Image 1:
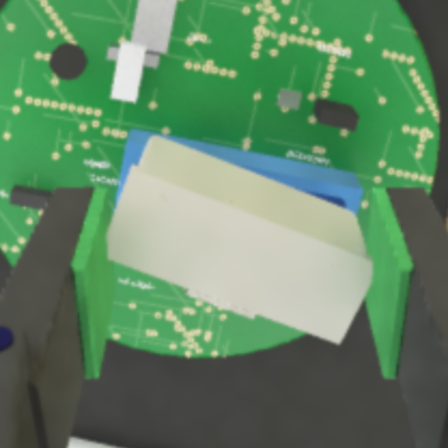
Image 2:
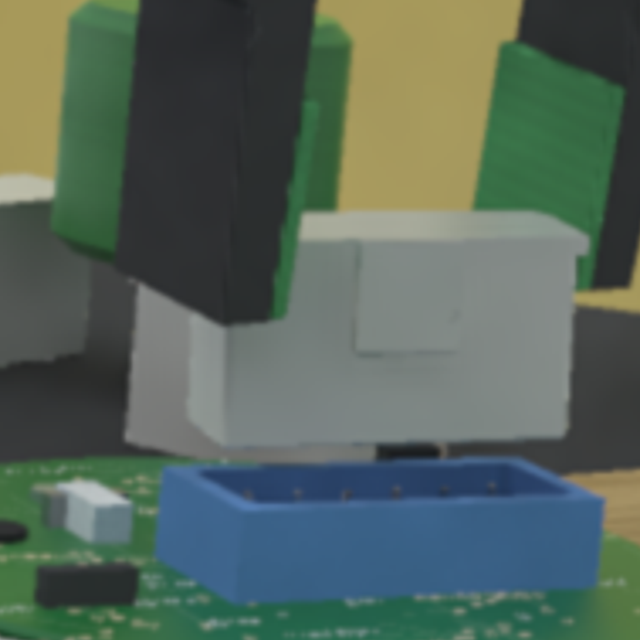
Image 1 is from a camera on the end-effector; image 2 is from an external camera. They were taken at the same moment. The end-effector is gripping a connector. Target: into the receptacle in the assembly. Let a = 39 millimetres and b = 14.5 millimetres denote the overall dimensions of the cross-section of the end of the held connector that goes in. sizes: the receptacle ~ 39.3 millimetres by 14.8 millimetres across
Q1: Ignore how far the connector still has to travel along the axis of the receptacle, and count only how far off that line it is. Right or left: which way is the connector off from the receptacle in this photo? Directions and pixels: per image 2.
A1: It's off to the left.

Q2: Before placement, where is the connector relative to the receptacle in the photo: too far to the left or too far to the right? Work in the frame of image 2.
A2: It's too far to the left.

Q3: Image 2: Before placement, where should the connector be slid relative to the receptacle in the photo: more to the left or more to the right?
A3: It should be slid more to the right.

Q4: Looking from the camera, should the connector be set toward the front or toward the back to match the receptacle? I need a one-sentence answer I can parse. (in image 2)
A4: It should be set toward the front.

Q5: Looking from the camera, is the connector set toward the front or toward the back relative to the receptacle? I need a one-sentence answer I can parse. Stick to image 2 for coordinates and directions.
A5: It is set toward the back.

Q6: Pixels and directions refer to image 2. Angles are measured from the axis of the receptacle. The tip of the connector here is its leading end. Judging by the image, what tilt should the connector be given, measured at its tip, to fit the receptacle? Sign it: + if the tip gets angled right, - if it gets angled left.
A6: -3°

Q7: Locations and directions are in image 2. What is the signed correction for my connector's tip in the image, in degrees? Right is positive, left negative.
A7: -3°

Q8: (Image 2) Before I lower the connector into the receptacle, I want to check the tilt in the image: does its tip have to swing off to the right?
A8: No
